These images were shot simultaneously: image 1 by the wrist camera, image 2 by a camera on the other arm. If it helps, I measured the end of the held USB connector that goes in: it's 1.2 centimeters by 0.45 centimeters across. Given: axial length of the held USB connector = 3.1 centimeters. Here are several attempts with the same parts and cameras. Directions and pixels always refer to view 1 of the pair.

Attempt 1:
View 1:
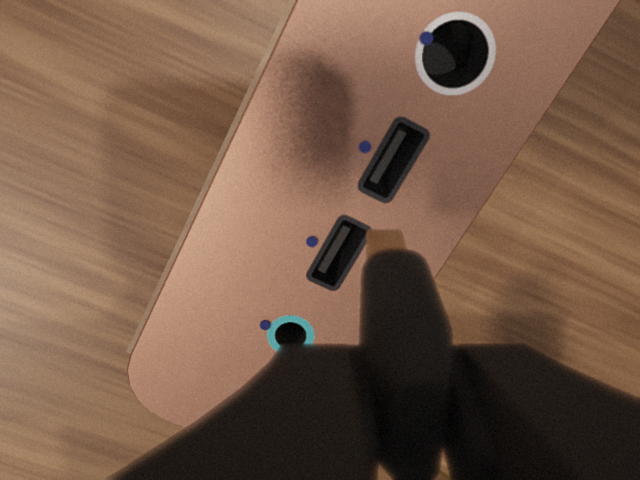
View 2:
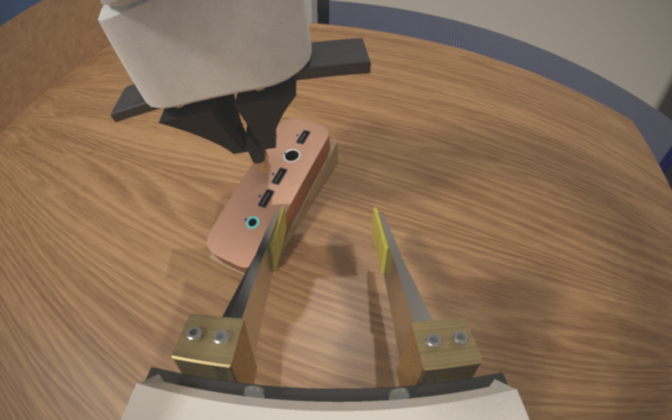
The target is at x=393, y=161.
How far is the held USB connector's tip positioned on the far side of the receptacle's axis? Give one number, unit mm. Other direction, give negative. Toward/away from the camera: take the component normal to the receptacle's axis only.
7

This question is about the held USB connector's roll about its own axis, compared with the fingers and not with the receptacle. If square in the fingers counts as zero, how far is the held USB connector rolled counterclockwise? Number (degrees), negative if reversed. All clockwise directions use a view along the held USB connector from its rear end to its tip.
0

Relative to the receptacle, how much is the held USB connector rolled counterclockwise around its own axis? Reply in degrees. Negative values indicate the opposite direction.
27

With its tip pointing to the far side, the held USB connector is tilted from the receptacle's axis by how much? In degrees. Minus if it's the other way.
0
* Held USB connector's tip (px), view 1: x=382, y=270
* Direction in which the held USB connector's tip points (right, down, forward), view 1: [0.00, -0.40, 0.92]

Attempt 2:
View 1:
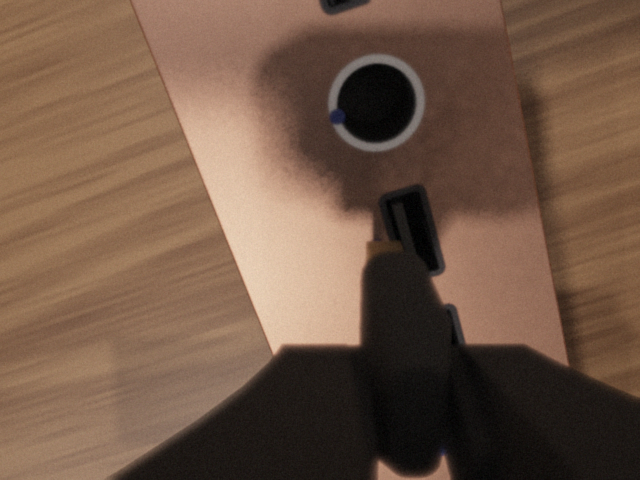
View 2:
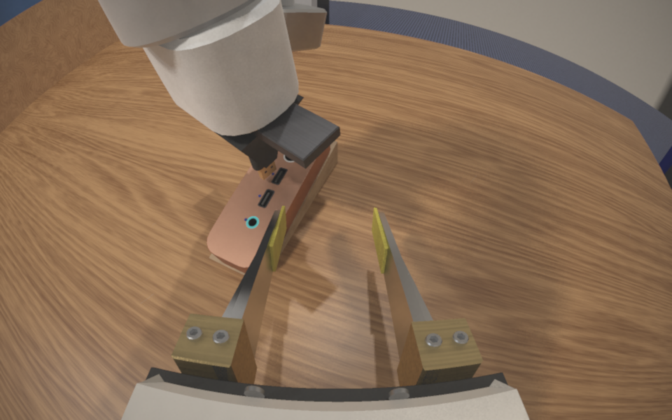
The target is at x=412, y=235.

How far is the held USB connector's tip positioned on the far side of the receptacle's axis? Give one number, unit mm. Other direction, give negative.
3

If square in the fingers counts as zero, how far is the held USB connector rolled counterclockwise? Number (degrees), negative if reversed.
0

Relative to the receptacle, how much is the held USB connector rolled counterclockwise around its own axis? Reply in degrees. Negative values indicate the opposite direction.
-17

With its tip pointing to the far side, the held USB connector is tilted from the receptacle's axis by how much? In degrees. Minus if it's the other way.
4
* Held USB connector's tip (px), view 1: x=381, y=282
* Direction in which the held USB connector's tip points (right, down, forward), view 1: [0.00, -0.32, 0.95]

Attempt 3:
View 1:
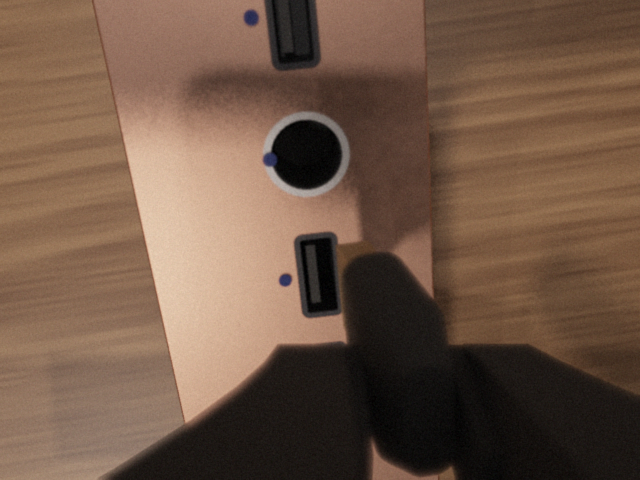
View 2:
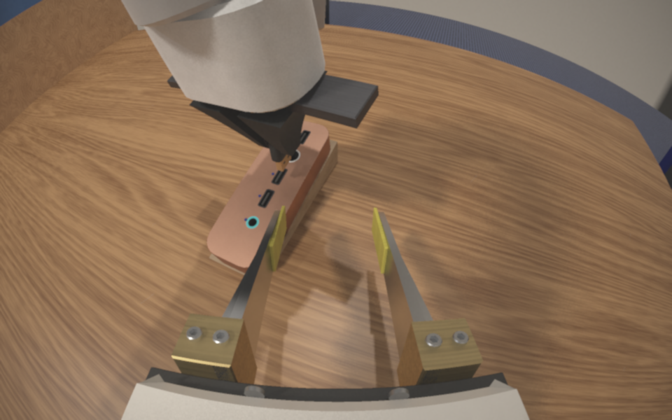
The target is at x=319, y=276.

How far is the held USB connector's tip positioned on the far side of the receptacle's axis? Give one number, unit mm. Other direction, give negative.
-3

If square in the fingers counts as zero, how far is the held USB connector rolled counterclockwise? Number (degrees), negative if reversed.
6

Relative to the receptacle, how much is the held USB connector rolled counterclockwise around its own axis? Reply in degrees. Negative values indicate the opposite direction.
0

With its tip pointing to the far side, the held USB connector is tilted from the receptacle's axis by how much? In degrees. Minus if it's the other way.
2
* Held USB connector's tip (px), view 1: x=355, y=283
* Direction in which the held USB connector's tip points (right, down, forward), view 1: [-0.14, -0.31, 0.94]

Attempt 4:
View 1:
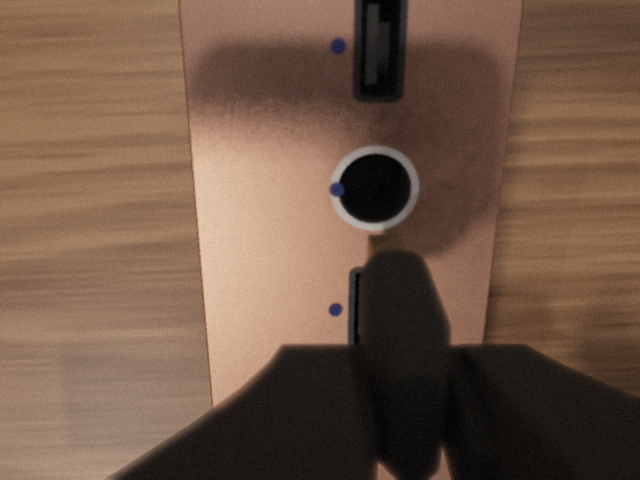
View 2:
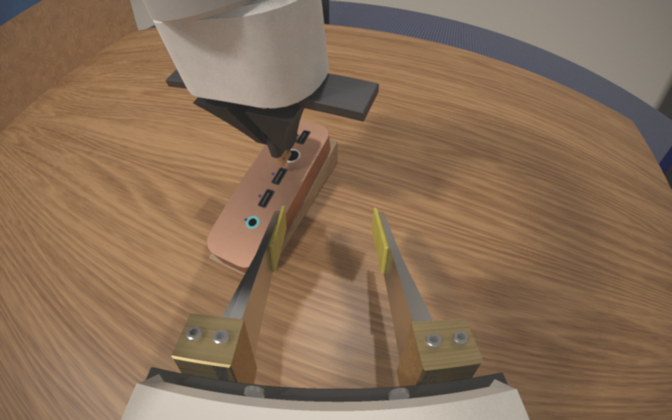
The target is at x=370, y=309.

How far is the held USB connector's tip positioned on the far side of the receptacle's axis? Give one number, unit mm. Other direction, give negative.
-9

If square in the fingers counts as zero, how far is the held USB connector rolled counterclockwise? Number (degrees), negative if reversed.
0

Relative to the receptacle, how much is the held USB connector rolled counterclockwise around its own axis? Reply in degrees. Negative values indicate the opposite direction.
0

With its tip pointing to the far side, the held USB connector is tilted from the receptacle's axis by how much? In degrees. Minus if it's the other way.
1
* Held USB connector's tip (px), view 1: x=383, y=275
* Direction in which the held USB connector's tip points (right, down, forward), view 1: [0.01, -0.37, 0.93]

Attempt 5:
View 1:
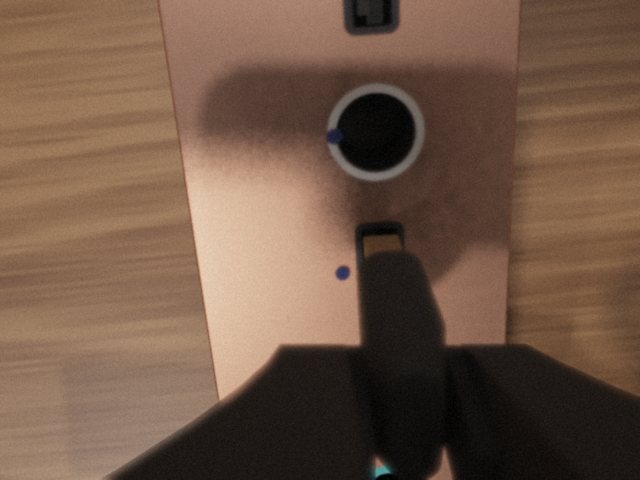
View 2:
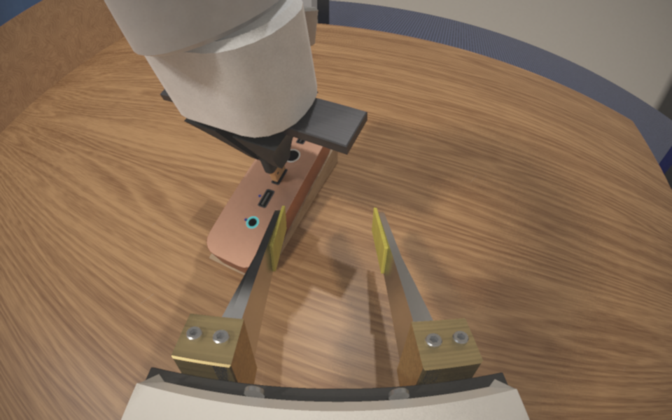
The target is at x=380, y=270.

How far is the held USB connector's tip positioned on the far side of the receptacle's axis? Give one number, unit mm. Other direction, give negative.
0

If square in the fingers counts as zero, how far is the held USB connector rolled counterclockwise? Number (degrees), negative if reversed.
4

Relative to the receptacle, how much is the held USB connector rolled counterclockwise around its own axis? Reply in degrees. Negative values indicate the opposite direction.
0

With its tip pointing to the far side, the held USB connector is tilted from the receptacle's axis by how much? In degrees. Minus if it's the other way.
0
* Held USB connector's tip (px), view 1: x=382, y=277
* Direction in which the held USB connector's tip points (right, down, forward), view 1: [0.01, -0.36, 0.93]
